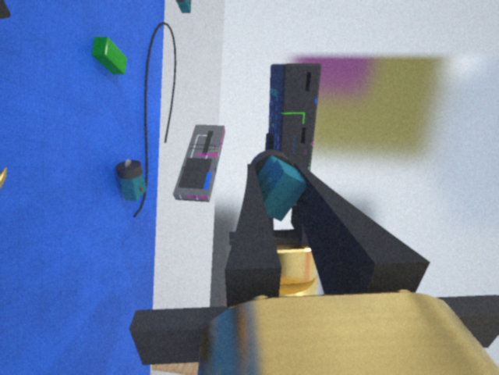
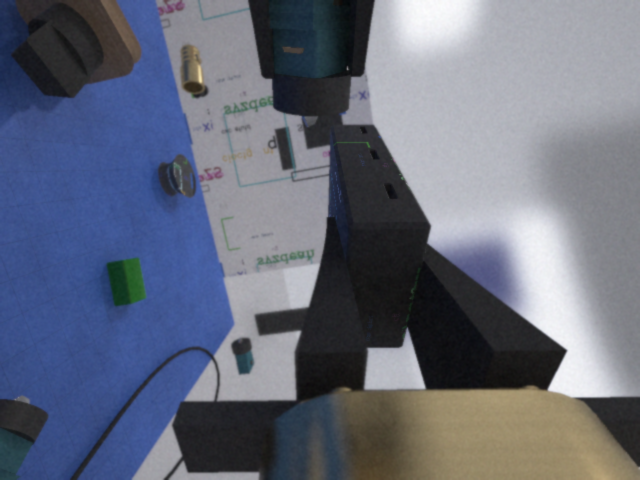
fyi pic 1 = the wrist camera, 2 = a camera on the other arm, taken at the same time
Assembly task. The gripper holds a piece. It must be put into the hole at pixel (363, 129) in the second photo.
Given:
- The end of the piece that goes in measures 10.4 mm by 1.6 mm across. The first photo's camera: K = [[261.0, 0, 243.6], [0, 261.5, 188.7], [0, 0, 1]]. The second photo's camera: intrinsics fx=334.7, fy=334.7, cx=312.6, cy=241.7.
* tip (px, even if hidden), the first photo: (267, 166)
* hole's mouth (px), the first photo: (308, 82)
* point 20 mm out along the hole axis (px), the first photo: (318, 84)
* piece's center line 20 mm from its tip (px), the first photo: (273, 178)
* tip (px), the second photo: (310, 125)
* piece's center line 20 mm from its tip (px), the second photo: (311, 59)
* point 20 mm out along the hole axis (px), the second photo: (367, 85)
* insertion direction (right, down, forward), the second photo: [0.00, 0.82, 0.57]
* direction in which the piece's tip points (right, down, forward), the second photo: [-0.02, 0.82, 0.57]
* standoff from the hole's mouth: 16.0 mm
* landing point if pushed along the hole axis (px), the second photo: (311, 169)
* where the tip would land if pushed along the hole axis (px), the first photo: (264, 158)

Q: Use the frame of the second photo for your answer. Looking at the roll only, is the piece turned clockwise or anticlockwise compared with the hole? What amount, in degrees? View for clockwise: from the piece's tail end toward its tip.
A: 31 deg clockwise

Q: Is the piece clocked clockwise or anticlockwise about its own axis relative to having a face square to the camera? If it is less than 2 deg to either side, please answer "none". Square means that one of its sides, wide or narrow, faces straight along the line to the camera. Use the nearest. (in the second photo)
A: clockwise

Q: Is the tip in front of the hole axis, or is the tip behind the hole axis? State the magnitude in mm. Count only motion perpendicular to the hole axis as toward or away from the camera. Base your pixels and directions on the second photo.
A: 50.6 mm in front

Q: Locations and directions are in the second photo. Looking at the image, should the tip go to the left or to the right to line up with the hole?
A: right

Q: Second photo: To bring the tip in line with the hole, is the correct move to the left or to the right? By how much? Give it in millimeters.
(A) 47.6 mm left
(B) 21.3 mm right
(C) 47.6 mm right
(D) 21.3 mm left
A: B

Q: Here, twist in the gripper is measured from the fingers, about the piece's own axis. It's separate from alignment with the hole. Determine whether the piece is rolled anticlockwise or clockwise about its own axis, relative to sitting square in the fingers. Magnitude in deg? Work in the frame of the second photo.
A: 31 deg clockwise

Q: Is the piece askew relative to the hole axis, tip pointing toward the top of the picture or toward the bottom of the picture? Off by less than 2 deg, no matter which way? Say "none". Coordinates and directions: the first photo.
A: none
